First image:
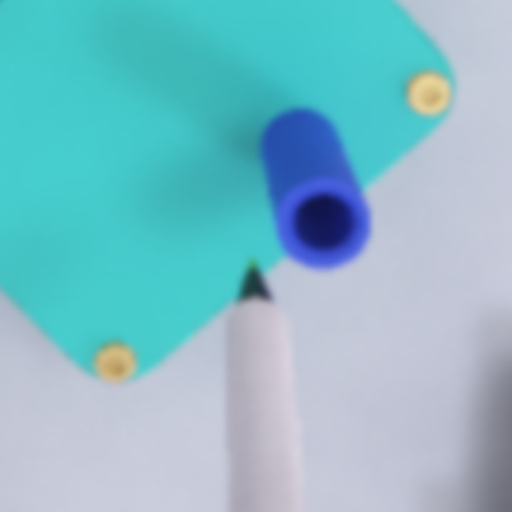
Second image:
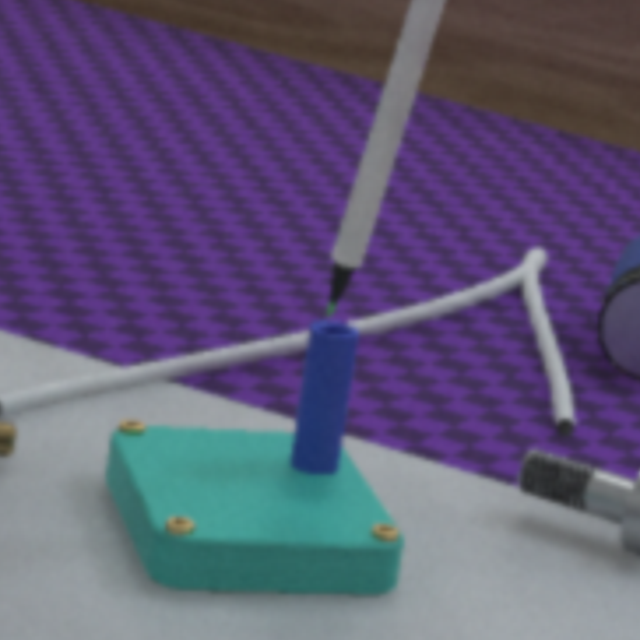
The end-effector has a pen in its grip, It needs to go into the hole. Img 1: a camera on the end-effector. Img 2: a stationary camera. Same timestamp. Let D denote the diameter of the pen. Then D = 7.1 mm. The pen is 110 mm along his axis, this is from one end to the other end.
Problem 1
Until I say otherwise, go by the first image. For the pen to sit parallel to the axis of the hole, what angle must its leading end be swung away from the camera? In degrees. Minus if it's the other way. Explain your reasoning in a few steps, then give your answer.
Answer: If it were straight, the pen would be seen about 21° from end-on
It's seen about 30° from end-on
Its tail end leans 30 - 21 = 9° away from the camera, so its leading end points toward the camera
Answer: +9
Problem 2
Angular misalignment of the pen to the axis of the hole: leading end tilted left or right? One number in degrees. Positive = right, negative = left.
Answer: +3
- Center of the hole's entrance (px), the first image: (323, 224)
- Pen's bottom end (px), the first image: (252, 259)
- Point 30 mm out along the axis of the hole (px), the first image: (351, 319)
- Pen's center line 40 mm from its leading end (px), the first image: (264, 471)
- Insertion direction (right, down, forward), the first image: [0.04, -0.25, 0.97]
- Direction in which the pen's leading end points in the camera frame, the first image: [0.06, -0.41, 0.91]
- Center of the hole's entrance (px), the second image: (334, 328)
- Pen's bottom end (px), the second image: (328, 316)
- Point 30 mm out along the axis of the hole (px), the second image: (352, 209)
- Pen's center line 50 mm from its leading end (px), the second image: (389, 124)
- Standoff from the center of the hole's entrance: 5.7 mm
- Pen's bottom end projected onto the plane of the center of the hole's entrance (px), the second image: (325, 338)
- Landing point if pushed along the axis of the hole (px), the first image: (250, 243)
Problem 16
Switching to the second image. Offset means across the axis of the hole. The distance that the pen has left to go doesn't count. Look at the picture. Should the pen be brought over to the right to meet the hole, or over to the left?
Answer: right
